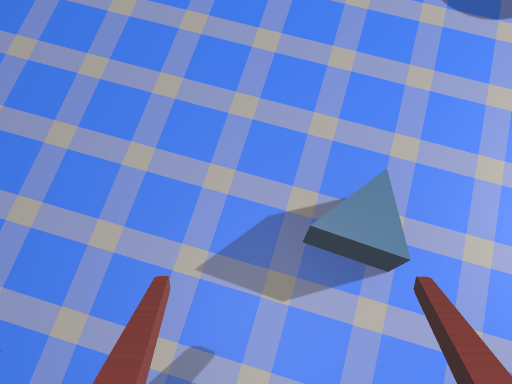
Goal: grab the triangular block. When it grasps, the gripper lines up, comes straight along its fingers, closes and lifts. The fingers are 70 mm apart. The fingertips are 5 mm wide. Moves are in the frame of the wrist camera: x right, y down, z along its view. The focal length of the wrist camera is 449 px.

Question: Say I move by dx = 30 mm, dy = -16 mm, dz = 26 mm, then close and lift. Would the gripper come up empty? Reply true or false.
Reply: false

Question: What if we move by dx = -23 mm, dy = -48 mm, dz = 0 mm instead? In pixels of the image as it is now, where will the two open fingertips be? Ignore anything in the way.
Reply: (89, 112) and (334, 113)

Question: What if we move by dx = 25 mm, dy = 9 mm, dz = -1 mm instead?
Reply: (258, 314) and (506, 315)
